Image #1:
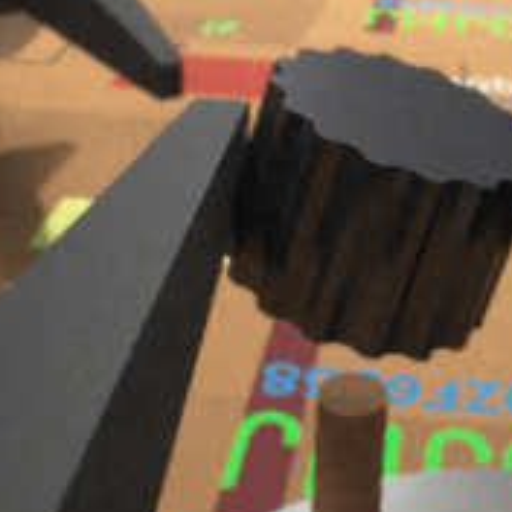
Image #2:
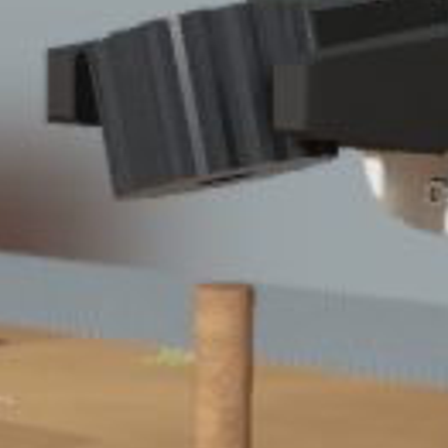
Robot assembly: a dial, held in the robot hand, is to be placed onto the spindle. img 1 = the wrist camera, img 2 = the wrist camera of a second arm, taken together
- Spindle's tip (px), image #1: (352, 393)
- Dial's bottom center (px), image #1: (352, 272)
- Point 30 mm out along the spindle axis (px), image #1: (368, 100)
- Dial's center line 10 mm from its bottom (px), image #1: (384, 179)
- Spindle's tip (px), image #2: (224, 285)
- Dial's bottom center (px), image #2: (227, 178)
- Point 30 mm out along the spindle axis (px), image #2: (229, 18)
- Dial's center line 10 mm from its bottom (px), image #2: (210, 90)
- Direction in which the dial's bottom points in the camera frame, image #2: [0.19, 0.98, 0.09]
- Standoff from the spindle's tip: 12 mm
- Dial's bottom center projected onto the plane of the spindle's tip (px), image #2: (225, 287)
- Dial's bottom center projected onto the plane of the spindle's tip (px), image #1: (345, 387)
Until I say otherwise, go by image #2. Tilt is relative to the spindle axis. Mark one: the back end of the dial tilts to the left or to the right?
left
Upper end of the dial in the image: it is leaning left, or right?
left
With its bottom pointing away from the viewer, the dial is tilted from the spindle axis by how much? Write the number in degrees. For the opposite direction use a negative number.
-9
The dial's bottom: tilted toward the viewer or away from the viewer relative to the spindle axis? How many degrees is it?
9° toward
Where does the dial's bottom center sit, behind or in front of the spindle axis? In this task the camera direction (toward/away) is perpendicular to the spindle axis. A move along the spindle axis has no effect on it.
In front
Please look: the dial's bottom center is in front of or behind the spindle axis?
In front
